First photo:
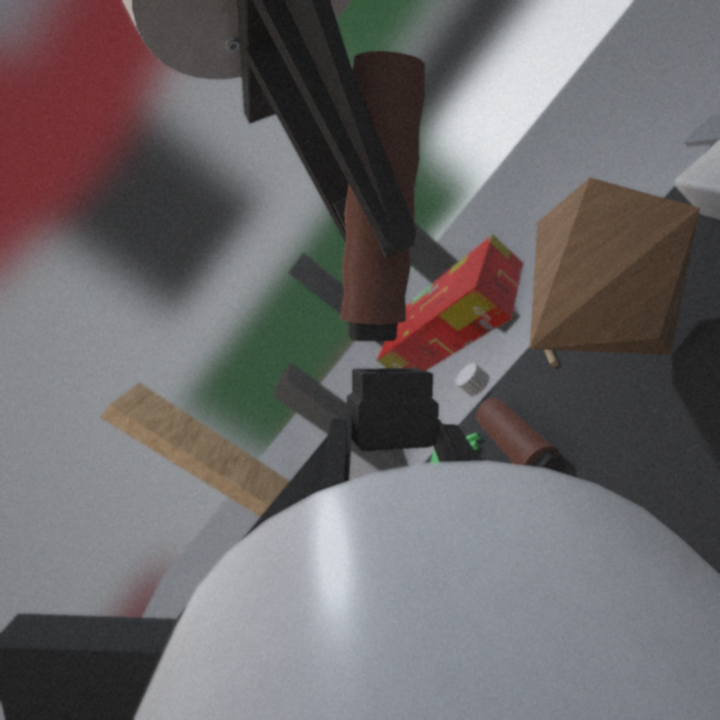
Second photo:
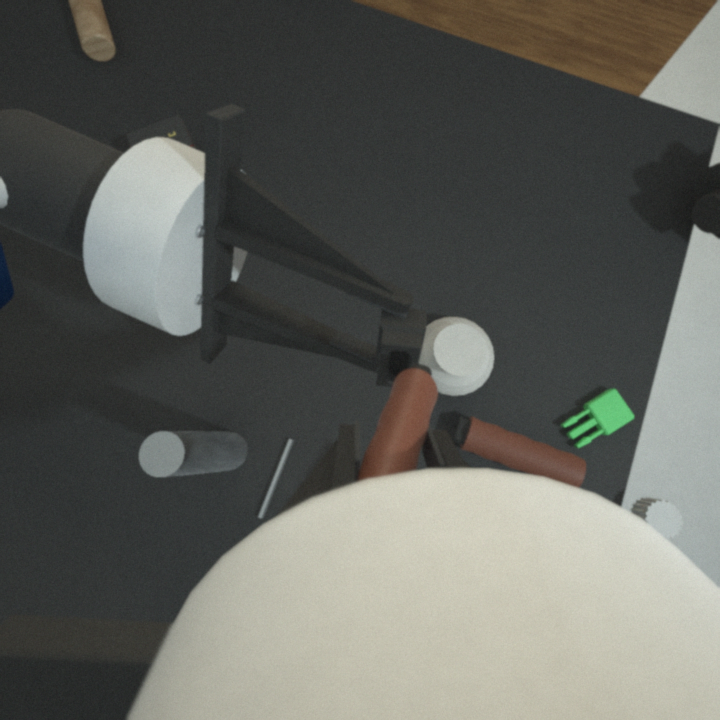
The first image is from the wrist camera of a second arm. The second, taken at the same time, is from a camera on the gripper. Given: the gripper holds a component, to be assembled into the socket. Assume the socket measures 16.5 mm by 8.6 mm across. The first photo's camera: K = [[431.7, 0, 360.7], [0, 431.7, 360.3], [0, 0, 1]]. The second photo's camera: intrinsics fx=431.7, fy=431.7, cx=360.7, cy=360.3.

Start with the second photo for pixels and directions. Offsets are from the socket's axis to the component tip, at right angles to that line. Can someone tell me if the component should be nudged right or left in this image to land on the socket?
It should be nudged left.

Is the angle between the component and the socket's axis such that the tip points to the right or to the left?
Right

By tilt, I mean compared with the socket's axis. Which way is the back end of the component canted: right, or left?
It's canted left.

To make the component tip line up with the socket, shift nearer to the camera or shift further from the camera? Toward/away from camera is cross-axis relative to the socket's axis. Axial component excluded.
Further

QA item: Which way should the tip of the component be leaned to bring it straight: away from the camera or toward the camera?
The tip should be leaned 2.2° toward the camera.
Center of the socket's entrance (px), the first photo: (391, 370)
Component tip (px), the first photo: (372, 338)
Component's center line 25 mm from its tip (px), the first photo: (377, 262)
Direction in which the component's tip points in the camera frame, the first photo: [-0.05, 0.95, 0.30]
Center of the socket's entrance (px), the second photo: (397, 367)
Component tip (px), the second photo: (418, 380)
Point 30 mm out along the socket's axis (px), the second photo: (393, 428)
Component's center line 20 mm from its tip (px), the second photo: (405, 419)
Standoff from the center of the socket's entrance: 10 mm
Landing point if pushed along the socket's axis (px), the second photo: (418, 361)
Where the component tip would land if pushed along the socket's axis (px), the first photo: (371, 368)

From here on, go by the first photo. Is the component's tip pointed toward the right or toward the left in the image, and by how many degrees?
Toward the left, 2.8°

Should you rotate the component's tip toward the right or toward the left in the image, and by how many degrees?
Toward the right, 2.8°
